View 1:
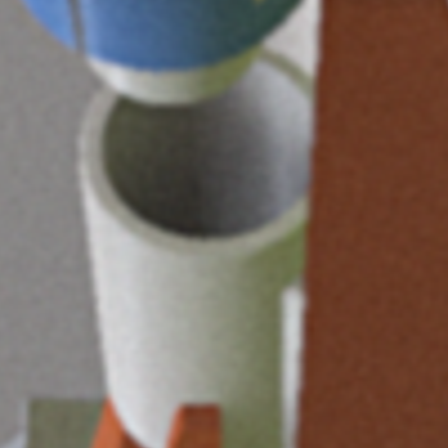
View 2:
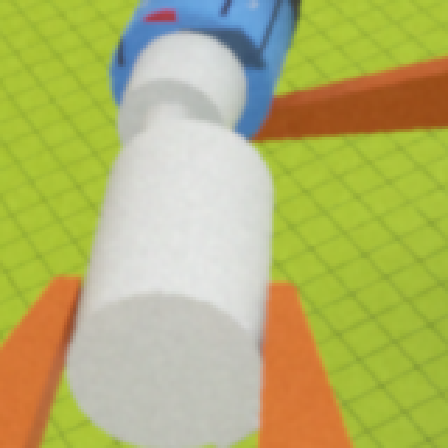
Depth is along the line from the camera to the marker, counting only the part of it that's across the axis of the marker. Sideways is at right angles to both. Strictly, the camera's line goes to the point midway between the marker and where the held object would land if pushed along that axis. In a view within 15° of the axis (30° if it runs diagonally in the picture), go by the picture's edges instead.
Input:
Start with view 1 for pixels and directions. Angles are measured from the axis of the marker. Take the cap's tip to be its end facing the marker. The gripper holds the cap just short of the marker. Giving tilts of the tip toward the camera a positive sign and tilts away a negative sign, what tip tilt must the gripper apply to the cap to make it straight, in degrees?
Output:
+7°
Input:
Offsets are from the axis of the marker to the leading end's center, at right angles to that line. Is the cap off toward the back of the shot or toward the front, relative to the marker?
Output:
Toward the front
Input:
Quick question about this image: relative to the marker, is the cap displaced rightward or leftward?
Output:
It's displaced rightward.
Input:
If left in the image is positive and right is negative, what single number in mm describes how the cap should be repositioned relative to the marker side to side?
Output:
+2.0 mm
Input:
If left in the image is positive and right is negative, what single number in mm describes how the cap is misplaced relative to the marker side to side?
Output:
-2.0 mm
